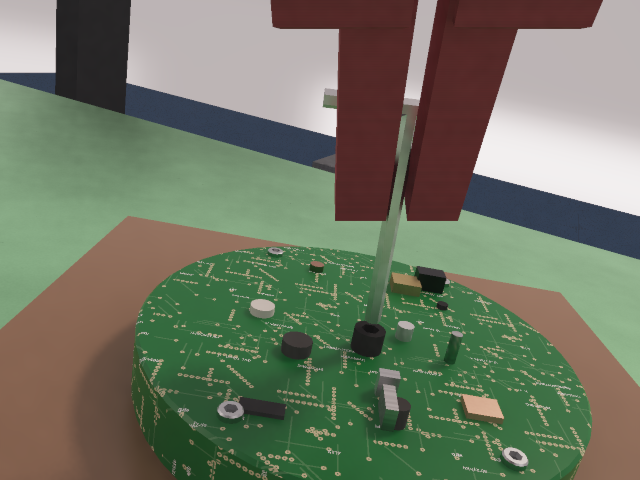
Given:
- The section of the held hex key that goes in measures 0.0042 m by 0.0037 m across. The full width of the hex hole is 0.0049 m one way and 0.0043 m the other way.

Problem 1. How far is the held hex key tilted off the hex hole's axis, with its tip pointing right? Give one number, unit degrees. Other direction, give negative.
3

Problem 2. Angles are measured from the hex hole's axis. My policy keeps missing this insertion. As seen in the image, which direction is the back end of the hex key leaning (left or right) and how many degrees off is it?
Left, 3 degrees

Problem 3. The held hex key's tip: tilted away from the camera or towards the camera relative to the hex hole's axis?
away

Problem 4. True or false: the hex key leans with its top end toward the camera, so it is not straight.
True

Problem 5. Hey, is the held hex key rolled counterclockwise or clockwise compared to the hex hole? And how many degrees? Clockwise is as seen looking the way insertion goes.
Can't tell exactly from this view: probably between 20° clockwise and 9° counterclockwise. A closer look or another angle would help.
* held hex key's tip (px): (372, 320)
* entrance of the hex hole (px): (370, 328)
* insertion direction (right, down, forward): [-0.18, 0.92, 0.35]
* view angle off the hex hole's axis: 62°
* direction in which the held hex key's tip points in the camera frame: [-0.12, 0.90, 0.42]
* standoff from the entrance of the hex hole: 2.5 mm
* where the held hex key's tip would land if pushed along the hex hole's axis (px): (370, 329)
